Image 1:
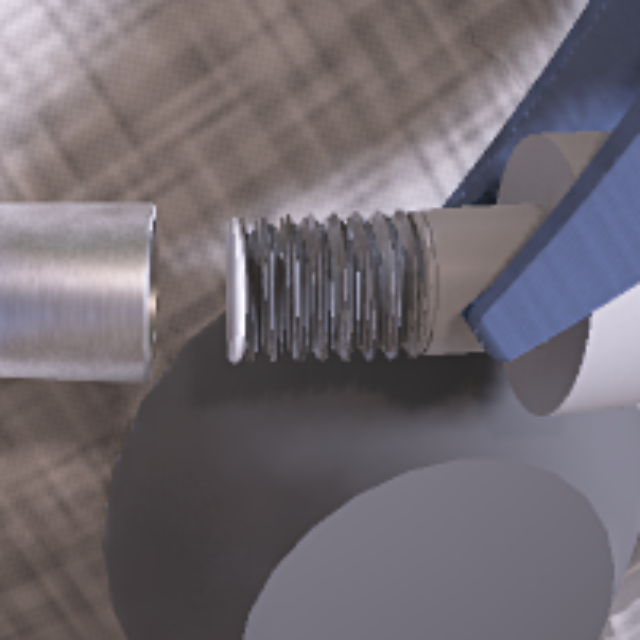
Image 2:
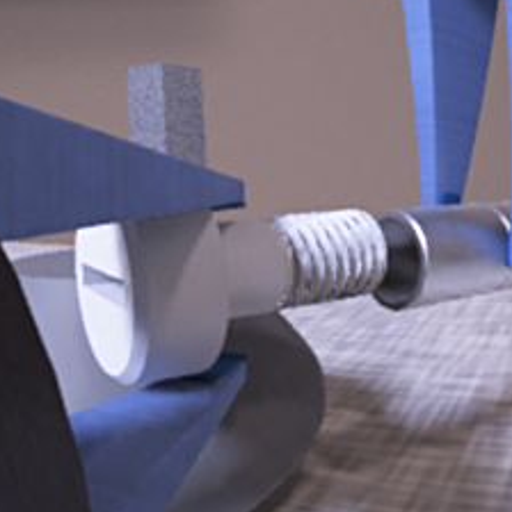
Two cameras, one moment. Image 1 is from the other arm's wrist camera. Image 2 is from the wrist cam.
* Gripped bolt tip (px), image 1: (228, 290)
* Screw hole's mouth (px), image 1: (153, 292)
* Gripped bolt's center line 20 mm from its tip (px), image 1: (374, 285)
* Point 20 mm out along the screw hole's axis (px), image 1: (297, 293)
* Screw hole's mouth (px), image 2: (390, 260)
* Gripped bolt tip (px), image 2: (359, 252)
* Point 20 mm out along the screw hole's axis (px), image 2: (322, 268)
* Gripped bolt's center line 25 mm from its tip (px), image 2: (266, 265)
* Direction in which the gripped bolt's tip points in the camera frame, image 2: [0.88, -0.03, 0.47]
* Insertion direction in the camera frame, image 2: [0.90, -0.01, 0.44]
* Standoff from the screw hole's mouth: 10.4 mm
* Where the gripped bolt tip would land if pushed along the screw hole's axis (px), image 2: (393, 248)
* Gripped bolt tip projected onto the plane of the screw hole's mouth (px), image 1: (152, 290)

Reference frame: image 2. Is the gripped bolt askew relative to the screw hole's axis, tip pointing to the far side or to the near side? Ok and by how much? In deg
Far side, 1 degree

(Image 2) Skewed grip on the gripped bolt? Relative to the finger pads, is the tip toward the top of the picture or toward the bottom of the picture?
Up

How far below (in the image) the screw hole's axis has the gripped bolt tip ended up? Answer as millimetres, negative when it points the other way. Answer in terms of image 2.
-2.7

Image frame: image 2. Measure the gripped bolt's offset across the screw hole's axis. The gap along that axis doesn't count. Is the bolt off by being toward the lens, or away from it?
Toward the lens, 1.5 mm.

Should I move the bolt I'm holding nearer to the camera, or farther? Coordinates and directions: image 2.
I should move it farther.

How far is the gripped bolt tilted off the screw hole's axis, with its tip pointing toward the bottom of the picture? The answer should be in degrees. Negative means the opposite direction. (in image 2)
-2

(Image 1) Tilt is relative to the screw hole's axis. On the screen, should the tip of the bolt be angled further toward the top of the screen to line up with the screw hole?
Yes

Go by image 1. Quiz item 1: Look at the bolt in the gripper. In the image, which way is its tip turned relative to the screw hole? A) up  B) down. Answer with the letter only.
B
